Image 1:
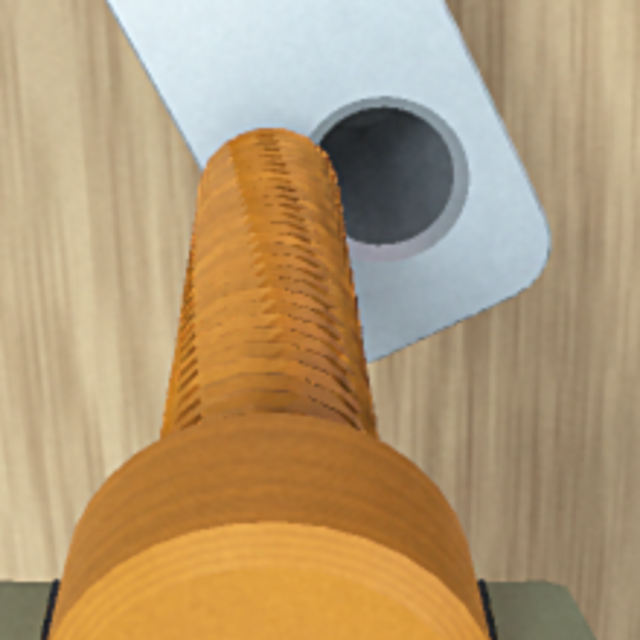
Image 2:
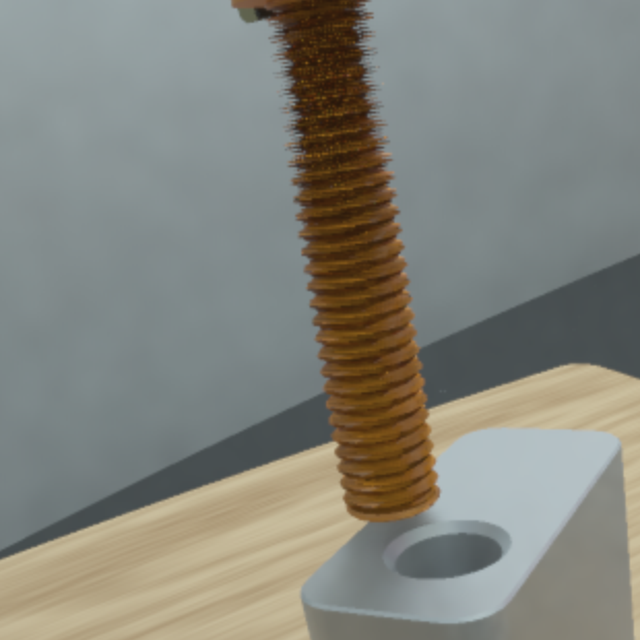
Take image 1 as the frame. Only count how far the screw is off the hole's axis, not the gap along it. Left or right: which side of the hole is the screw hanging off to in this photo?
left

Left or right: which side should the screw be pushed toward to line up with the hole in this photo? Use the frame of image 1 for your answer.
right
